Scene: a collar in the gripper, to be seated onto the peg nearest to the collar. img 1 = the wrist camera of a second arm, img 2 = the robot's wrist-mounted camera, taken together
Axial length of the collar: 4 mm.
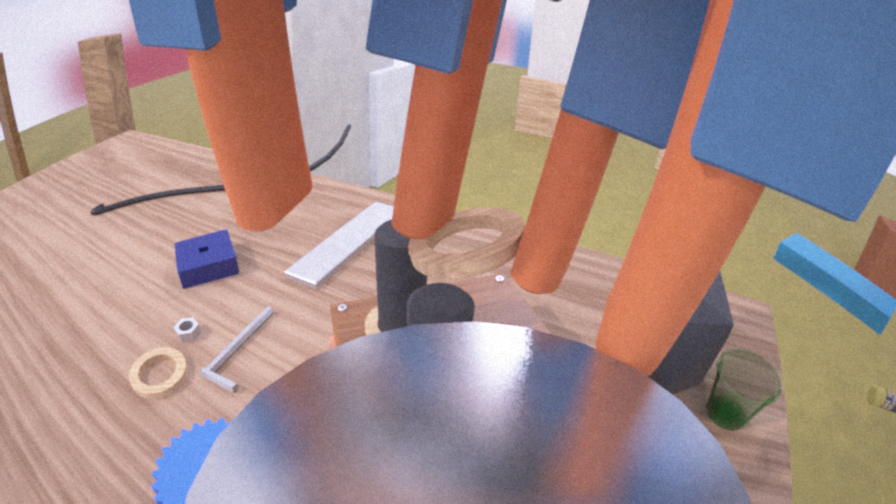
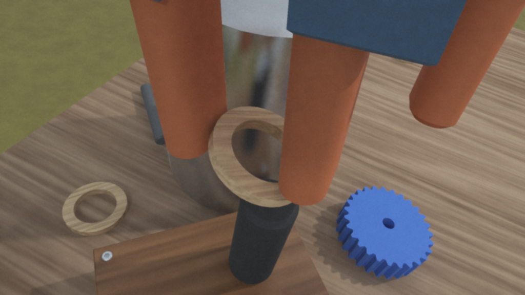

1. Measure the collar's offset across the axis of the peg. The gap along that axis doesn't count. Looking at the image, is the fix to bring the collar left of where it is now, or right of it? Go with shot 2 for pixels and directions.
The fix is to bring it right.
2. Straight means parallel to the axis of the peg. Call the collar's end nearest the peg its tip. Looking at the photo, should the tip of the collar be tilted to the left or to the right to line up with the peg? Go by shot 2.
To the right.
